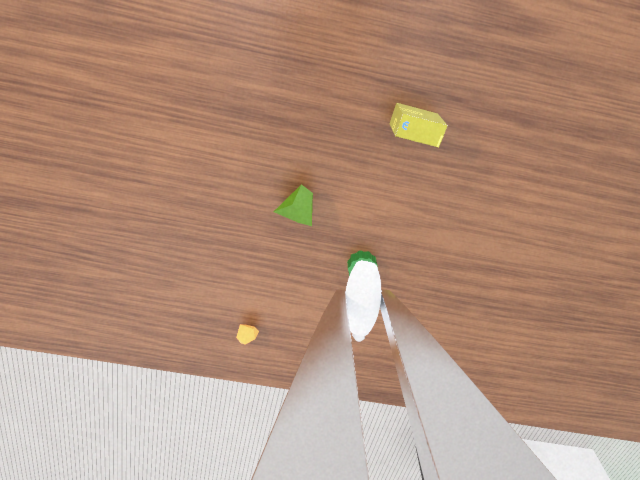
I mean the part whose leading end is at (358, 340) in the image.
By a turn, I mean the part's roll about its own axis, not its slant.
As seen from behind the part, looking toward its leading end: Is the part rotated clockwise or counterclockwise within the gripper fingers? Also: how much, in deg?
Clockwise, 17 deg
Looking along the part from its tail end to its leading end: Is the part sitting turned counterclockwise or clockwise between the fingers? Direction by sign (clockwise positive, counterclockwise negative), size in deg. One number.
17
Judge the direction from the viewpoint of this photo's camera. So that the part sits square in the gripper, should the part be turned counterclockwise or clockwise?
Counterclockwise
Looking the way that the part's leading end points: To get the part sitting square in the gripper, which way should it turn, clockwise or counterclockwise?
Counterclockwise
